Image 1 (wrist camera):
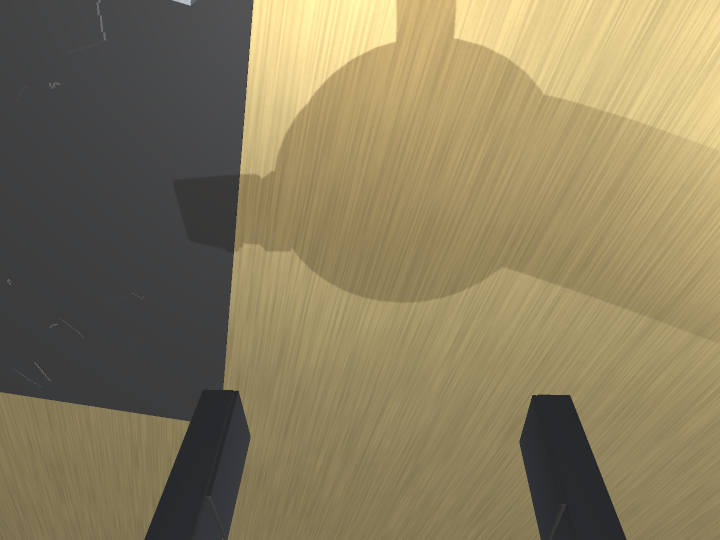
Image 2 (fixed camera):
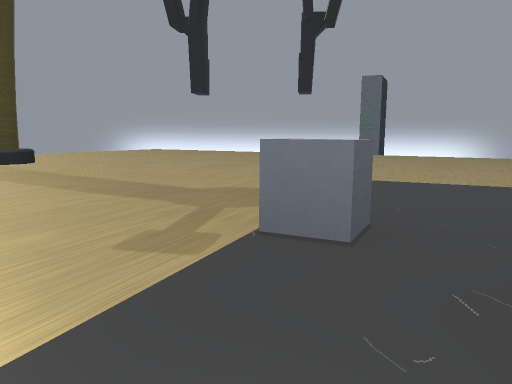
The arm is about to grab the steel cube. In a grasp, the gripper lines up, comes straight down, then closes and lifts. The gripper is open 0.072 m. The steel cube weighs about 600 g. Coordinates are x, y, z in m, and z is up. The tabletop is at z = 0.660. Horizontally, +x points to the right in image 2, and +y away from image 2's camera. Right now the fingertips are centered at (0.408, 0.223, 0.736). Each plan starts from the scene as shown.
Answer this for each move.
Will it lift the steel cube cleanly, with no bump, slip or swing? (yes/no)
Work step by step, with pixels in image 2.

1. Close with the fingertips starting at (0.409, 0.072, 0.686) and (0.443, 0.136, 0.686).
Open fingertips: (248, 179) and (310, 168)
Their height above the table: 0.026 m
Way in: clear.
The fingers overlap it by 0.017 m from their tips.
Width at the pads: 0.042 m
Once gripped, the pads press on it head-on.
Weight: about 600 g
Center of mass: (318, 183), 0.017 m horizontally from the middle of where it's gripped
The pads can hold that.
Answer: yes

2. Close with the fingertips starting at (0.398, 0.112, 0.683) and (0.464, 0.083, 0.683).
Open fingertips: (228, 176) and (372, 184)
Their height above the table: 0.023 m
Way in: clear.
The fingers overlap it by 0.019 m from their tips.
Width at the pads: 0.043 m
Once gripped, the pads press on it head-on.
Weight: about 600 g
Center of mass: (318, 183), 0.006 m horizontally from the middle of where it's gripped
The pads can hold that.
Answer: yes

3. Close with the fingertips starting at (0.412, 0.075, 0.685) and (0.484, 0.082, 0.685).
Open fingertips: (256, 181) and (418, 181)
Their height above the table: 0.025 m
Way in: clear.
The fingers overlap it by 0.018 m from their tips.
They meet a corner or a slope.
That's too steep for friction to hold.
Answer: no

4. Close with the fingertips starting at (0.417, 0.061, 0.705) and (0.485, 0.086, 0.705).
Open fingertips: (269, 133) and (420, 135)
Their height above the table: 0.045 m
Way in: clear.
Between the pads: nothing. They close 0.002 m short of it.
Answer: no

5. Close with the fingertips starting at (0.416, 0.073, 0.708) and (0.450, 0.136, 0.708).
Open fingertips: (265, 125) and (323, 129)
Their height above the table: 0.048 m
Way in: clear.
Between the pads: nothing. They close 0.005 m short of it.
Answer: no
